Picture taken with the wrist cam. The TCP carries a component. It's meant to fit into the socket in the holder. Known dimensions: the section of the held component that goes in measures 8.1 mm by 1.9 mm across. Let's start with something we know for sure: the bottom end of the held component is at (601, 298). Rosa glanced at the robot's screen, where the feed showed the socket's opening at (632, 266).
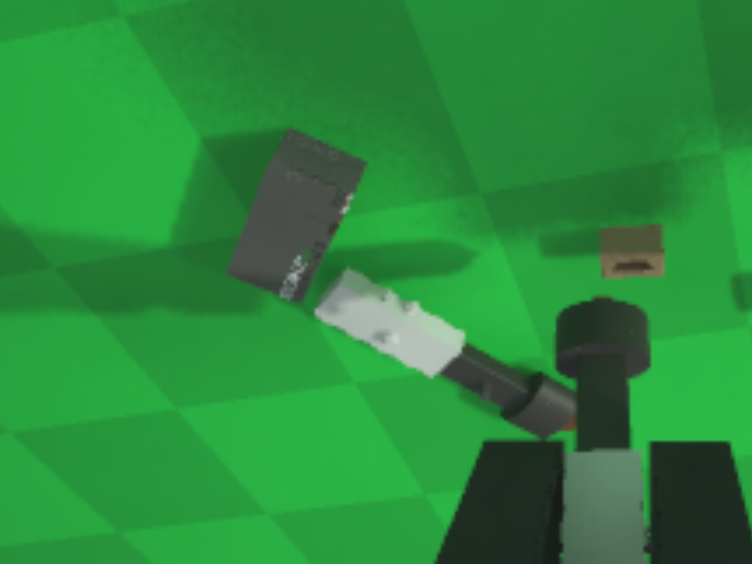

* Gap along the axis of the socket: 10.1 mm
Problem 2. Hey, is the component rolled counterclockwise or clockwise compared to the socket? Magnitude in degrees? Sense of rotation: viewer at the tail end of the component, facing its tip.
Unclear from this view: probably between 18° clockwise and 11° counterclockwise. I'd look again from closer, or from another side.
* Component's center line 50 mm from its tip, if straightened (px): (594, 513)
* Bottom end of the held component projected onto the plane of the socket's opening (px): (602, 266)
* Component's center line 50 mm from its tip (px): (603, 508)
